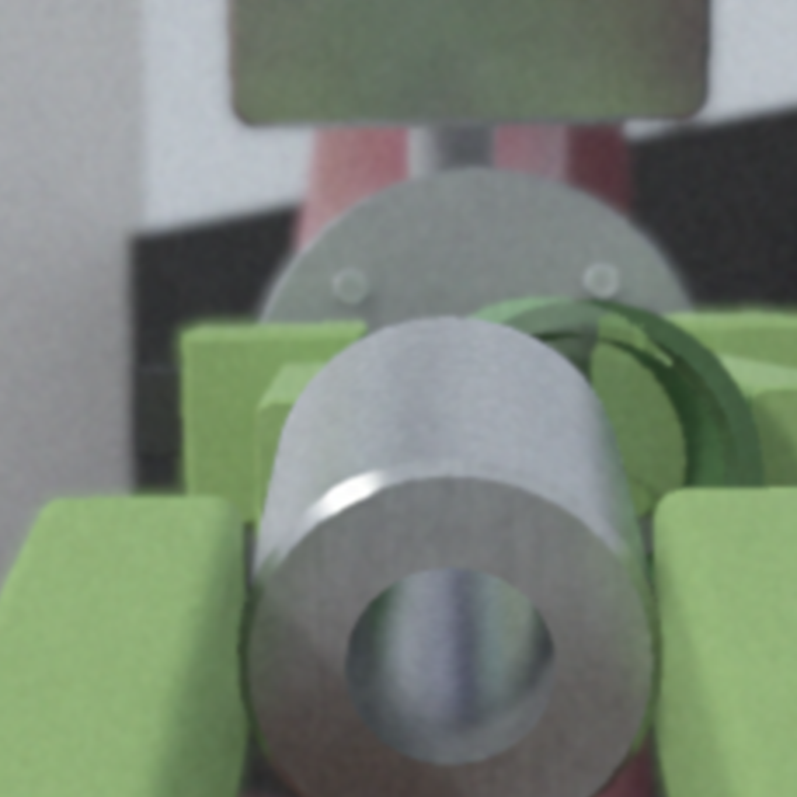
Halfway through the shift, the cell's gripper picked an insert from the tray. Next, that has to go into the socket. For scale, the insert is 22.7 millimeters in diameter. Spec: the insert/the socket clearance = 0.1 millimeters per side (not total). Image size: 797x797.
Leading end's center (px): (448, 485)
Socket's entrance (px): (586, 480)
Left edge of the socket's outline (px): (444, 481)
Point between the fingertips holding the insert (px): (450, 619)
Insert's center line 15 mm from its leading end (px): (449, 569)
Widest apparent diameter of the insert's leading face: 348 px
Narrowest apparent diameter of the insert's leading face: 327 px
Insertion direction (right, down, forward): [-0.12, -0.03, 0.99]
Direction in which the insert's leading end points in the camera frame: [-0.02, -0.27, 0.96]

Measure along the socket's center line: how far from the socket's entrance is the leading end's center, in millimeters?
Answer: Unclear when looking along the axis: roughly 30 to 49 mm. A look from the side would help.
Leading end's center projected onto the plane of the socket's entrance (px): (406, 448)
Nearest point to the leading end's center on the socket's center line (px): (666, 523)

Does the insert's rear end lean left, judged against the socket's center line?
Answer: Yes

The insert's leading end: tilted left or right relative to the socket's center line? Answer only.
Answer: Right

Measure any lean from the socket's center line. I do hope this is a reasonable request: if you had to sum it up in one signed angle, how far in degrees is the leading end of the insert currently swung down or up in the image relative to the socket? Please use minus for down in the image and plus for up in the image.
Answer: +14°

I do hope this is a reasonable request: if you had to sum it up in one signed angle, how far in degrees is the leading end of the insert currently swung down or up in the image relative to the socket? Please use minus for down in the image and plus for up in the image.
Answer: +14°

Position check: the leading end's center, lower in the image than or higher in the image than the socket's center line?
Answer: Higher

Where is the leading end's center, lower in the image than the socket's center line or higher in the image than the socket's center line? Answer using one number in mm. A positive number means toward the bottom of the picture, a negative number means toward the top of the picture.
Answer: -2.6
